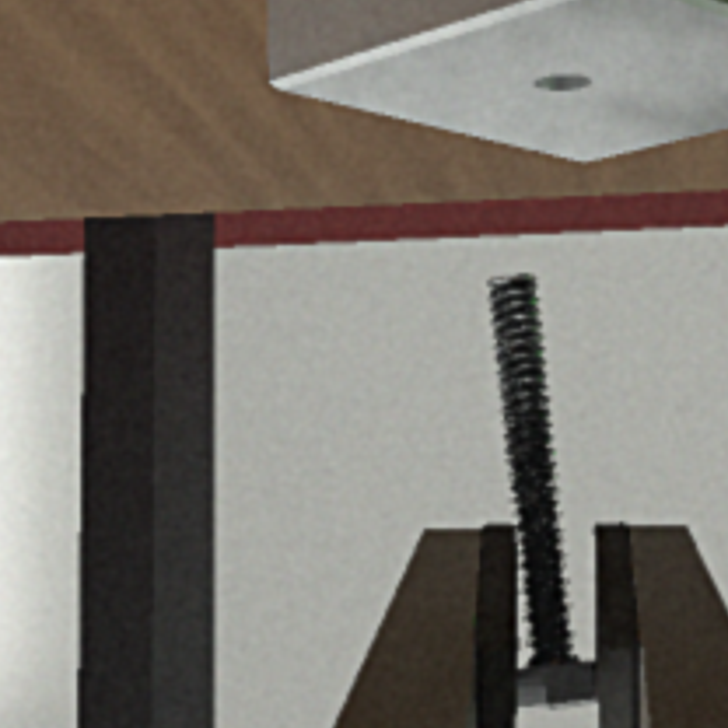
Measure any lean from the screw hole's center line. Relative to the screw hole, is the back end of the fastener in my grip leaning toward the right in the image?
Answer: Yes

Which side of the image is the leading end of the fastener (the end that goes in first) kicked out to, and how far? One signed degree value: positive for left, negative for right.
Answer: 4.5°

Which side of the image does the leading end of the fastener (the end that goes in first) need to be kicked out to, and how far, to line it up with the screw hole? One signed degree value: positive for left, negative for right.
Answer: -4.5°

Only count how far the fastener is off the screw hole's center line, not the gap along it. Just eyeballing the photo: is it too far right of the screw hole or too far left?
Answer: It's too far left.

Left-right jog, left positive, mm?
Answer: -4.3 mm

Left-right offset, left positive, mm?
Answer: 4.3 mm
